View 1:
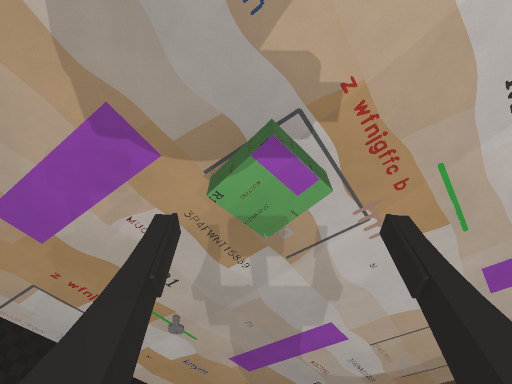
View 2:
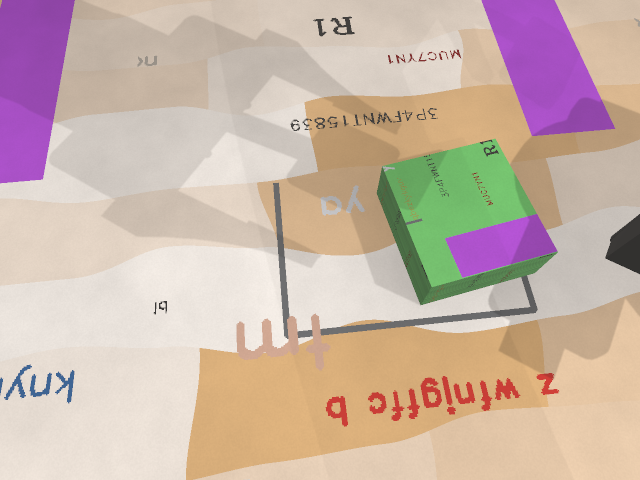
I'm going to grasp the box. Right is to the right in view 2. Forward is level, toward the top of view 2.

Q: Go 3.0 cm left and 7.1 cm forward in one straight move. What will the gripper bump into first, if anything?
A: Nothing
